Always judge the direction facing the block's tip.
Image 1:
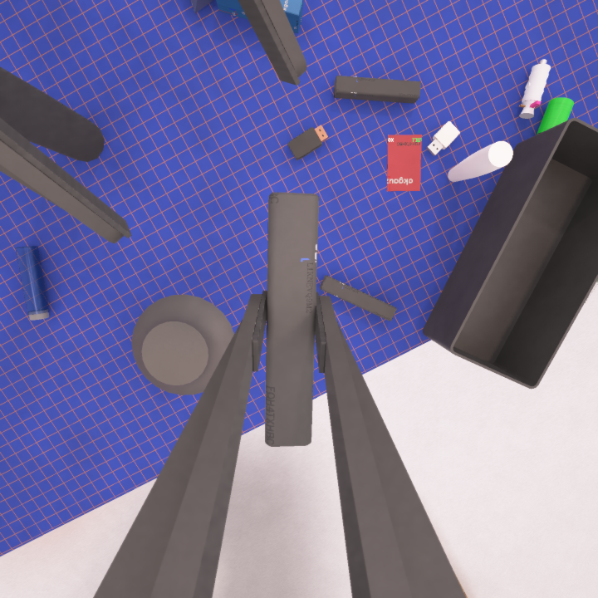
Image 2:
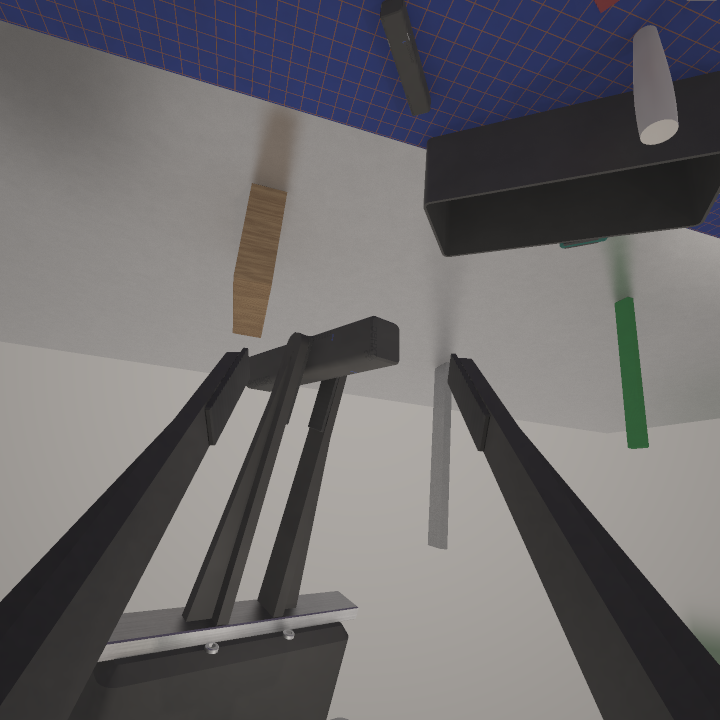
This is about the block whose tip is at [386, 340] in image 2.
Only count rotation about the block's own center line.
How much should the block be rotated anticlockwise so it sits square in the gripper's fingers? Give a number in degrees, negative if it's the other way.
-5
